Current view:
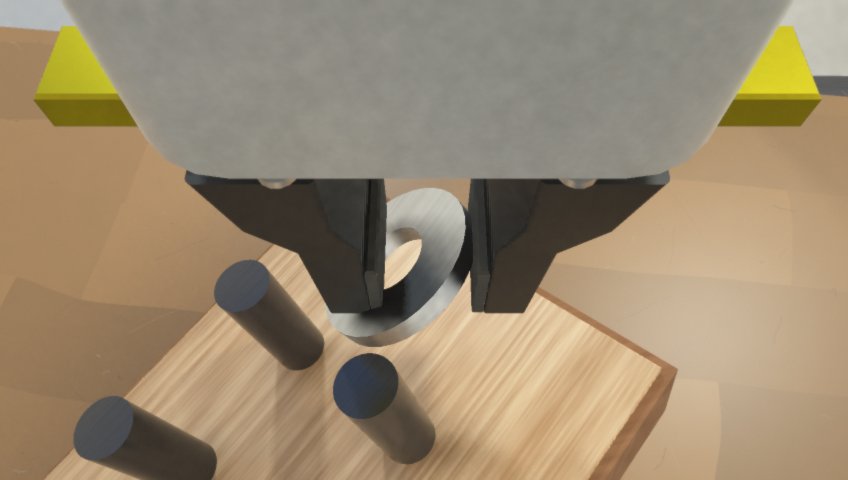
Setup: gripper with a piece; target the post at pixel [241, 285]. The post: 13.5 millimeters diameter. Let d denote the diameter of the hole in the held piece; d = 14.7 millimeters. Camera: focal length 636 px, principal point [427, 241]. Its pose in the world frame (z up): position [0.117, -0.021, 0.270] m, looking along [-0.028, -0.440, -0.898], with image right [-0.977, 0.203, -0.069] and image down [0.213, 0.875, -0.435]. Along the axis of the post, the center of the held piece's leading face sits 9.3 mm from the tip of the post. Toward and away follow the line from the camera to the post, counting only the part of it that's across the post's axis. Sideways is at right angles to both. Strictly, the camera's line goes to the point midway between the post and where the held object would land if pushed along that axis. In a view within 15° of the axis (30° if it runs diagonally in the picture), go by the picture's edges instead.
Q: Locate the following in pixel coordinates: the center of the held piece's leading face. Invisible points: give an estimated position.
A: [404, 270]
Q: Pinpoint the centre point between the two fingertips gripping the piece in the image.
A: [427, 258]
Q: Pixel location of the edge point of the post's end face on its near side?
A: [254, 305]
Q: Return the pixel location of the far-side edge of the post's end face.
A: [229, 266]
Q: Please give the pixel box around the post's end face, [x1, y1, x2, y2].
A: [214, 259, 269, 311]
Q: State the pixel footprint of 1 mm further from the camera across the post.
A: 3.4
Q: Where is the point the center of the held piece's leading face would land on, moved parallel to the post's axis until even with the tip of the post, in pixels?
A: [415, 291]
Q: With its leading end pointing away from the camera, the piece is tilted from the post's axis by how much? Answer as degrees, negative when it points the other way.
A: -22
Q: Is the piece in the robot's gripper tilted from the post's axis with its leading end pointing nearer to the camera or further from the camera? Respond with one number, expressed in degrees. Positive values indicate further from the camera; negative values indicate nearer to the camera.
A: -22
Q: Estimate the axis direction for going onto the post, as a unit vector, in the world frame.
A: [-0.12, 0.14, -0.98]
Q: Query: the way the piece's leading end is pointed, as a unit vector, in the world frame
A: [-0.46, 0.35, -0.81]
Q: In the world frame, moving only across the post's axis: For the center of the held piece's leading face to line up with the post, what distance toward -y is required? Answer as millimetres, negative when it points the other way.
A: +13
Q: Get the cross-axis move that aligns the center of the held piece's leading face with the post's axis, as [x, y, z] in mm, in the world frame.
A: [38.4, -13.2, -6.5]
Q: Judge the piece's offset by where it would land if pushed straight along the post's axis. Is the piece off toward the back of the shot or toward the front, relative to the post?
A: Toward the front
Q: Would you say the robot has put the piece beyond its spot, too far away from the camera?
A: No
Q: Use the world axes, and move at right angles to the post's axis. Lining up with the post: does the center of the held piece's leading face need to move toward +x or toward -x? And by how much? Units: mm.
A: +x, 38 mm
